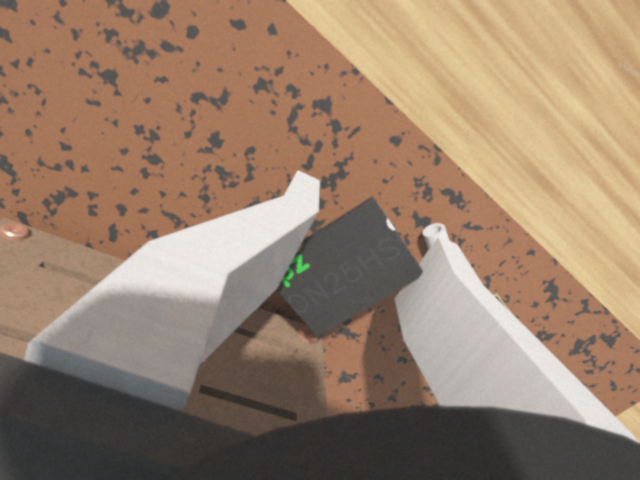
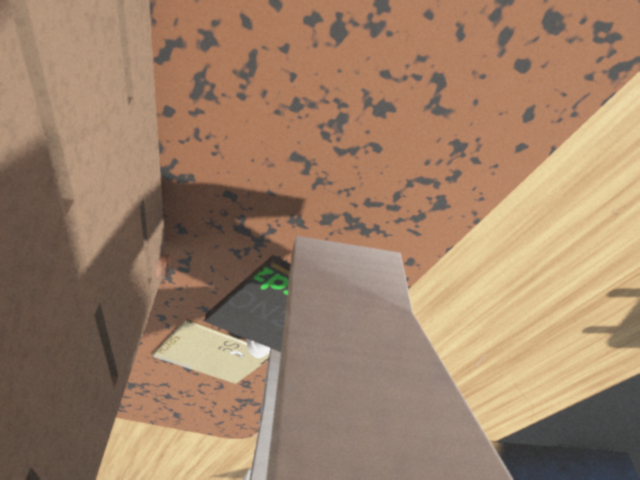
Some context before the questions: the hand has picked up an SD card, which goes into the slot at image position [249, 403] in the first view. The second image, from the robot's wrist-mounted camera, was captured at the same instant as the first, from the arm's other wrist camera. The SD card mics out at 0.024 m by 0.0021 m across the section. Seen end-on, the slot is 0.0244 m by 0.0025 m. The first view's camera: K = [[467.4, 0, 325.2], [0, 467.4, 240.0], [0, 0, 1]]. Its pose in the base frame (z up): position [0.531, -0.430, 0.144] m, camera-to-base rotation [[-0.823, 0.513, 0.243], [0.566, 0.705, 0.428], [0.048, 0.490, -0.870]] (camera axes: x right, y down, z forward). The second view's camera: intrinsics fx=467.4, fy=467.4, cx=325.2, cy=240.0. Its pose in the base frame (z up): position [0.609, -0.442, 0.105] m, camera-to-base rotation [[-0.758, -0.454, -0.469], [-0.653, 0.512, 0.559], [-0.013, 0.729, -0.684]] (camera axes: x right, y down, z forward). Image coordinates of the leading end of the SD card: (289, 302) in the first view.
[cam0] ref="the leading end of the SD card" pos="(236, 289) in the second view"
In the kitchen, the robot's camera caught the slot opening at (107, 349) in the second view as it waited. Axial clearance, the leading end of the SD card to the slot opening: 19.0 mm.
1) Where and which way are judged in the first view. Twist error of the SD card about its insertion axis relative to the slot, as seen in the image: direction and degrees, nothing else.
clockwise 3°
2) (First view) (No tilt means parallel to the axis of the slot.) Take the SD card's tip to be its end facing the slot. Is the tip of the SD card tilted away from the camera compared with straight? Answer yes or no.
no
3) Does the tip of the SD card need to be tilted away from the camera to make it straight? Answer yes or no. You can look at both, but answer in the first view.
yes
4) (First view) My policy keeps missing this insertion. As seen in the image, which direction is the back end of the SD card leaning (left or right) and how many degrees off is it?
Right, 28 degrees
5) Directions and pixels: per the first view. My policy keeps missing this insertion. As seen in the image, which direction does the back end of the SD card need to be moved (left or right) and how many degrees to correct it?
Left, 28 degrees
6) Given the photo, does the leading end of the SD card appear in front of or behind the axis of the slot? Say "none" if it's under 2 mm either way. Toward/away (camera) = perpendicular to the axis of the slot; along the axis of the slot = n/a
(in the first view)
Behind
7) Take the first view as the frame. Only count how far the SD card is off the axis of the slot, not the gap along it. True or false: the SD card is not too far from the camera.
False
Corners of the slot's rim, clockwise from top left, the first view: (200, 384), (296, 413), (296, 421), (198, 392)
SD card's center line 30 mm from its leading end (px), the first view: (392, 240)
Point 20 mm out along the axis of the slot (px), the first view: (284, 343)
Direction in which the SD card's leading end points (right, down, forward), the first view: [-0.83, 0.52, 0.21]
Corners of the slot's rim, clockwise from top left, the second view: (100, 301), (118, 376), (114, 388), (94, 315)
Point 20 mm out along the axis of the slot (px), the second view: (228, 362)
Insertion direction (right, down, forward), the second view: [-0.98, -0.15, -0.14]
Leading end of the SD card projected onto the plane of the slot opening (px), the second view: (137, 276)
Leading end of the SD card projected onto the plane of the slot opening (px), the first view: (260, 355)
